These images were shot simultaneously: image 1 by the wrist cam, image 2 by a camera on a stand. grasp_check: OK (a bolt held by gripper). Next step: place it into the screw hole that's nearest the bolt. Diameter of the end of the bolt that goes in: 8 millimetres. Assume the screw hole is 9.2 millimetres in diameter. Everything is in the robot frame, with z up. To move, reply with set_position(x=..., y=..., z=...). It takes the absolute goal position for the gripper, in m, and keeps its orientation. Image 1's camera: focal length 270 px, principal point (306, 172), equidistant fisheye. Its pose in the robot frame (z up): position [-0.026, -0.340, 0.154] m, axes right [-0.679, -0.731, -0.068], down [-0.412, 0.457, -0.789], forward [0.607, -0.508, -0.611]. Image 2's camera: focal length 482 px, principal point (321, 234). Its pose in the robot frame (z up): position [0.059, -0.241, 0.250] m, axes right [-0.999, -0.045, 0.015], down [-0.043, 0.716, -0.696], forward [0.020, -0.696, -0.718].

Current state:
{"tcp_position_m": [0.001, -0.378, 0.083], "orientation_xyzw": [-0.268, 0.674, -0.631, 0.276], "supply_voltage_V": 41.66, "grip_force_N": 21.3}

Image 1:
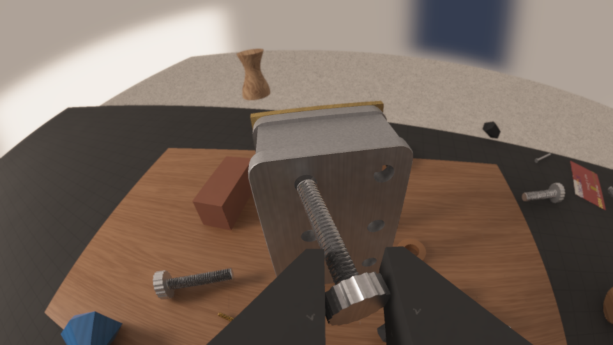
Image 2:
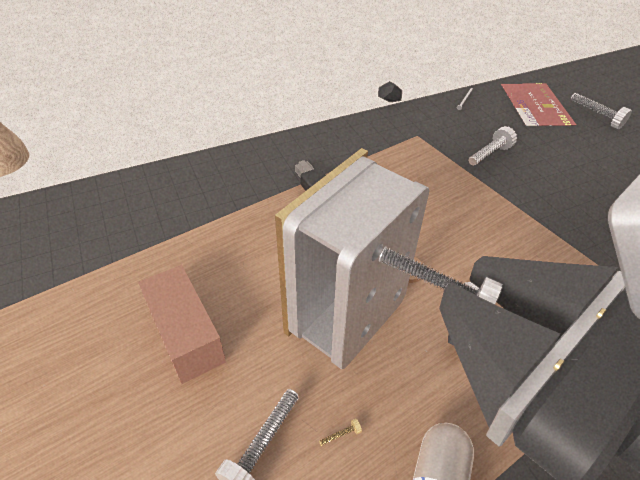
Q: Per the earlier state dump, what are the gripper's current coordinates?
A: [0.001, -0.378, 0.083]
